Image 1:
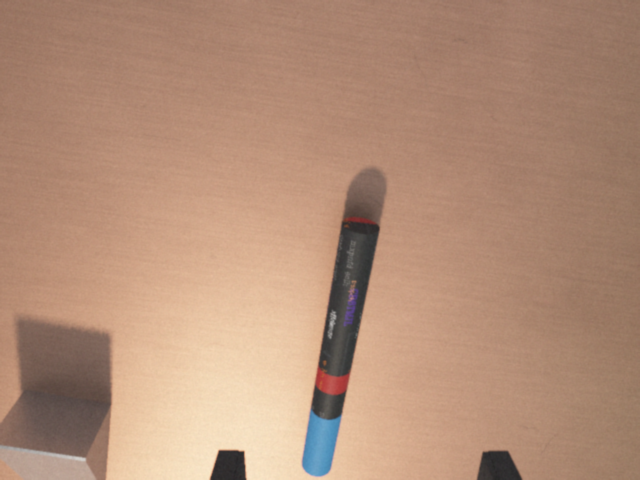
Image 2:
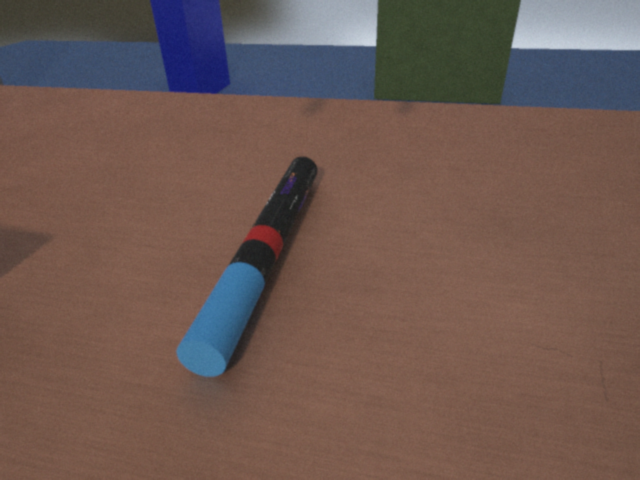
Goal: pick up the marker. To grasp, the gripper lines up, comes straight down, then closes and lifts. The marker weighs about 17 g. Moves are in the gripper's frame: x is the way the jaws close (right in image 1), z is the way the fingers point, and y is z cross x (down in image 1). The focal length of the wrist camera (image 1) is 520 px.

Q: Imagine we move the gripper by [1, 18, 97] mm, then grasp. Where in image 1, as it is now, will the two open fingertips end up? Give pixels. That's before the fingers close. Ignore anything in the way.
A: [276, 313] and [414, 314]

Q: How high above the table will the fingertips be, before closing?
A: 7 mm

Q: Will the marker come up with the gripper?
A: Yes.

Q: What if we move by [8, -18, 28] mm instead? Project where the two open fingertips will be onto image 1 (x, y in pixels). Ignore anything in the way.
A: [281, 344] and [488, 345]

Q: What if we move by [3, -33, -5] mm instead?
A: [250, 381] and [520, 382]

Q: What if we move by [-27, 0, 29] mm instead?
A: [172, 388] and [369, 389]
